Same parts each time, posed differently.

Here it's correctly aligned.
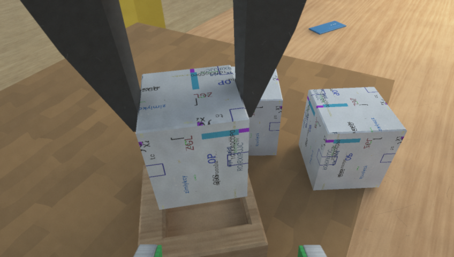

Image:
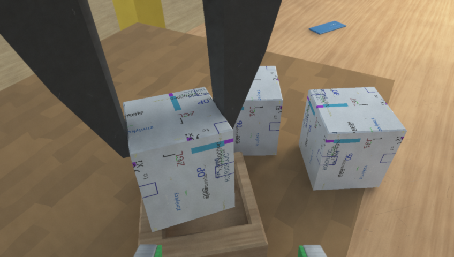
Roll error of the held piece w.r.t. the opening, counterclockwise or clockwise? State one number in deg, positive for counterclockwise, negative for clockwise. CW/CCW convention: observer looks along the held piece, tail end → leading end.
10.6
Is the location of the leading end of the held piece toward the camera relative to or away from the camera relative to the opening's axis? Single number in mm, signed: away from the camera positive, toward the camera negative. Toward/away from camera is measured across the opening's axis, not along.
-2
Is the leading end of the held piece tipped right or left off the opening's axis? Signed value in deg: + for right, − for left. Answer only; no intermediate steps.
-1.1
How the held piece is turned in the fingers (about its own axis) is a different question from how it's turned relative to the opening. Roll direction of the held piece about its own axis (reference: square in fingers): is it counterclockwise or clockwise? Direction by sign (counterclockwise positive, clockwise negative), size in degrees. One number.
0.1
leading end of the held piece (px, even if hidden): (185, 190)
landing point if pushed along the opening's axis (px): (187, 200)
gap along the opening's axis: 11 mm

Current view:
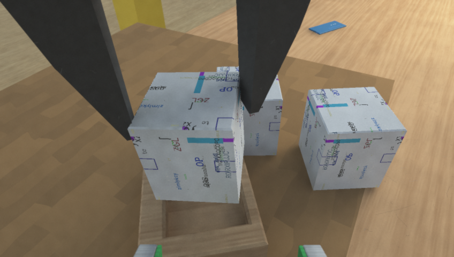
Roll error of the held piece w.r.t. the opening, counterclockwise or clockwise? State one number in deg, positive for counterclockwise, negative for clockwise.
-15.5
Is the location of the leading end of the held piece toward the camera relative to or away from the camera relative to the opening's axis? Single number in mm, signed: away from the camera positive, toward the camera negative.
5
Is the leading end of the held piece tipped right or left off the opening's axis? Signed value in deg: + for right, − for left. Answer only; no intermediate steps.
2.9
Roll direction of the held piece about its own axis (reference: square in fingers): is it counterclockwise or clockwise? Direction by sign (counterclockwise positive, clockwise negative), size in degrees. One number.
-23.6
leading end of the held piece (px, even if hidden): (203, 169)
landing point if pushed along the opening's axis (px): (206, 189)
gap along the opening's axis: 21 mm

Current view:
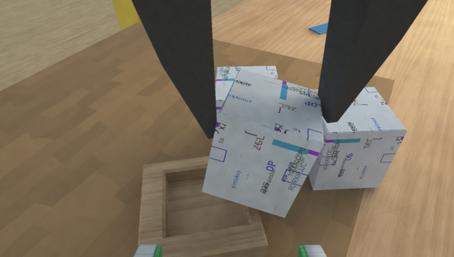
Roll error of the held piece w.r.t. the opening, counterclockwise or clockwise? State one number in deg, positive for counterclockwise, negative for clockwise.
-22.8
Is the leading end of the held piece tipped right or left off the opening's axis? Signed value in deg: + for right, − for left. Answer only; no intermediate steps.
-12.5
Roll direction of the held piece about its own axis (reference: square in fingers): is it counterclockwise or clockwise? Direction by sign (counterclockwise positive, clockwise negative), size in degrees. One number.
-22.8
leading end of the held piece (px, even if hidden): (249, 175)
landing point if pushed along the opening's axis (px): (249, 192)
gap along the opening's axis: 19 mm

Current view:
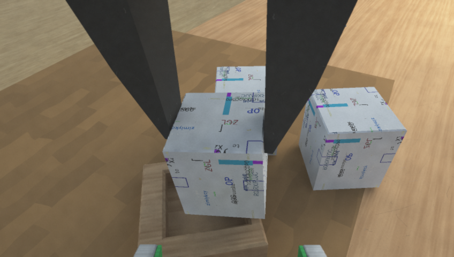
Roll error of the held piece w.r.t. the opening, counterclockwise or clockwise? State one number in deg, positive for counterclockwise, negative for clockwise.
-17.0
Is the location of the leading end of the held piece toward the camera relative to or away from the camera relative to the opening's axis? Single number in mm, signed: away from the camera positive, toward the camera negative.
2
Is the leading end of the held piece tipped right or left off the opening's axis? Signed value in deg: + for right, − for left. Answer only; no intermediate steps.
4.5
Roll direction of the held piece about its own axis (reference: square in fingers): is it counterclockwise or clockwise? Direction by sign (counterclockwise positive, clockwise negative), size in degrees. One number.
6.3
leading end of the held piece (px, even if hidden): (229, 184)
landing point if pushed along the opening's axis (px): (229, 190)
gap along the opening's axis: 7 mm

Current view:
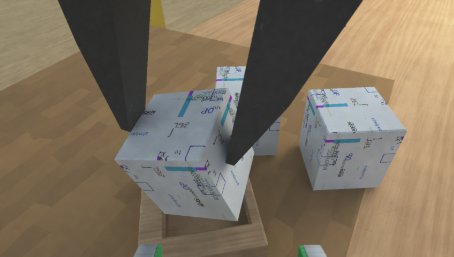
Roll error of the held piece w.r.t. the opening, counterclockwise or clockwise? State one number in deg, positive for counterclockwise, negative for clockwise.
-25.1
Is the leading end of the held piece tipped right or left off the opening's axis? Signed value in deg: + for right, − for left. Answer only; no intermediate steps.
17.0
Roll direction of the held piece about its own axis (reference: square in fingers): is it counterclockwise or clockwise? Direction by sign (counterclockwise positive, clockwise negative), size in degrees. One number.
3.1
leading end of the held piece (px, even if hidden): (211, 182)
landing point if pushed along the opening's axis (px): (212, 194)
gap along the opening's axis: 12 mm

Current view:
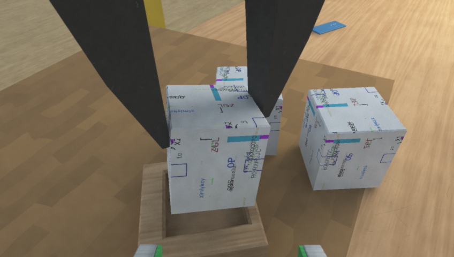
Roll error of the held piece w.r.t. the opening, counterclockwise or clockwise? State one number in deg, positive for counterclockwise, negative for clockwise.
2.9
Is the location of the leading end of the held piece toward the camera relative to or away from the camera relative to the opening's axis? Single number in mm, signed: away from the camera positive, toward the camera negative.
0
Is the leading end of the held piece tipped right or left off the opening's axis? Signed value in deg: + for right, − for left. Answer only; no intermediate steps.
-8.3
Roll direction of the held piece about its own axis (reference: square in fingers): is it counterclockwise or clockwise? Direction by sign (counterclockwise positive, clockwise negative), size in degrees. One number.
-10.6
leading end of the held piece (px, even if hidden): (207, 181)
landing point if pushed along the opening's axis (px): (208, 193)
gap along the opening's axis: 13 mm

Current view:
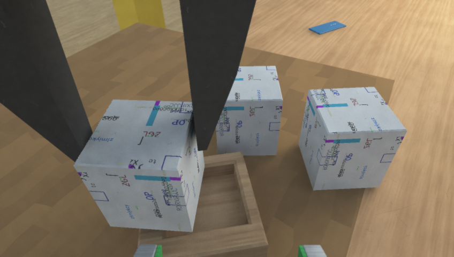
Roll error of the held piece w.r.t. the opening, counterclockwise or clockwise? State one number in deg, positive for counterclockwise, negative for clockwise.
-14.5
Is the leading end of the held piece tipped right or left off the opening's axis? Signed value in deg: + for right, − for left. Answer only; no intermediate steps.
0.8
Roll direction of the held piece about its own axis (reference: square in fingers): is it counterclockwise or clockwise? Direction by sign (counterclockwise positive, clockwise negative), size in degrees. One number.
-14.5
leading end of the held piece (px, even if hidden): (161, 194)
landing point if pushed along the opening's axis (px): (163, 202)
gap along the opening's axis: 9 mm
